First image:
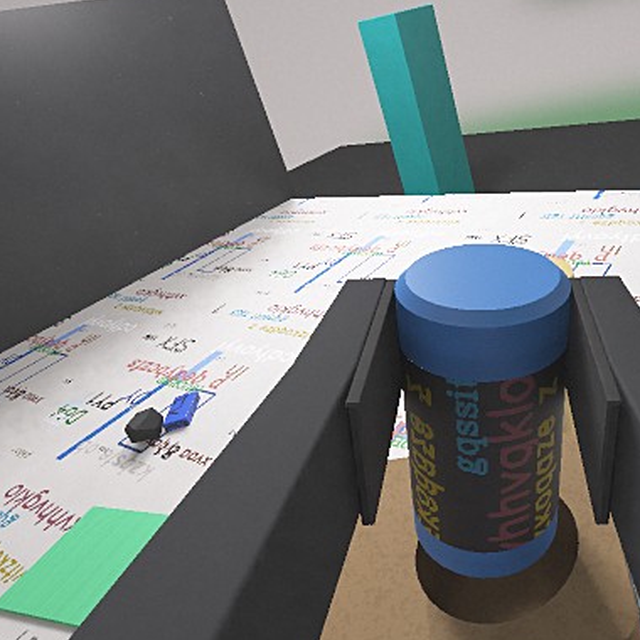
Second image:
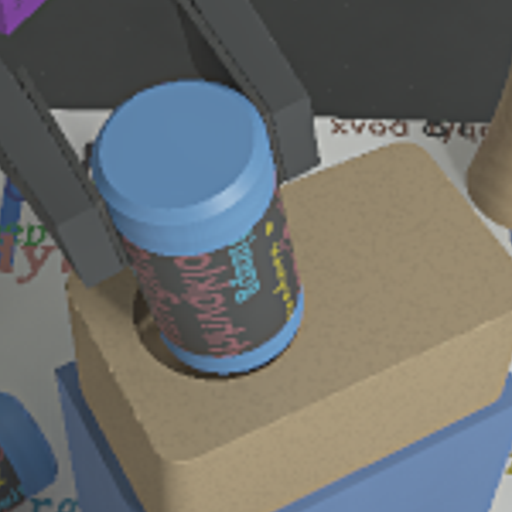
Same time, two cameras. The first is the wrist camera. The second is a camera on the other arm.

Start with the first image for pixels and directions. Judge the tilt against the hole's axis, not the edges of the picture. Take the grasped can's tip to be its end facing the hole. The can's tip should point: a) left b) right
b
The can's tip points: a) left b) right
a
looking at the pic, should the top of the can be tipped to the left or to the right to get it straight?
left
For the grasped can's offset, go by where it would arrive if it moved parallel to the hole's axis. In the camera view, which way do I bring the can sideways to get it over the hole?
To the right
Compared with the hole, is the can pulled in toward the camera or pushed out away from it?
Pushed out
